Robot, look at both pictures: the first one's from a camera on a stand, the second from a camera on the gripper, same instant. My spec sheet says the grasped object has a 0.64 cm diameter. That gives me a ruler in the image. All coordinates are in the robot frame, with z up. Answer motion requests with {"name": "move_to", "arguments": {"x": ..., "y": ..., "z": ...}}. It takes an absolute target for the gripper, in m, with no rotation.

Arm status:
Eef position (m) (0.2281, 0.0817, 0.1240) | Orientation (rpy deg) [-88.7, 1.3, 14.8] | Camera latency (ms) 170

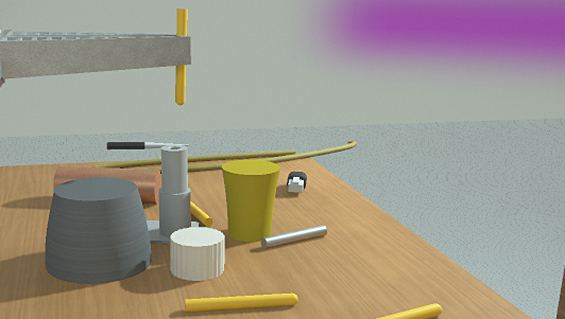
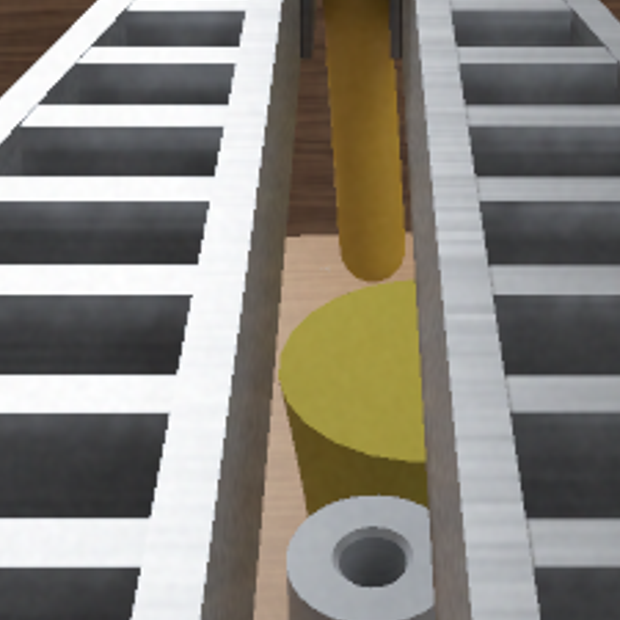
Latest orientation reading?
[-88.7, 1.3, 14.8]

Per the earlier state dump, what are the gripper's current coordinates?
(0.2281, 0.0817, 0.1240)

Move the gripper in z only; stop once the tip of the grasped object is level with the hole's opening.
{"name": "move_to", "arguments": {"x": 0.2281, "y": 0.0817, "z": 0.0958}}
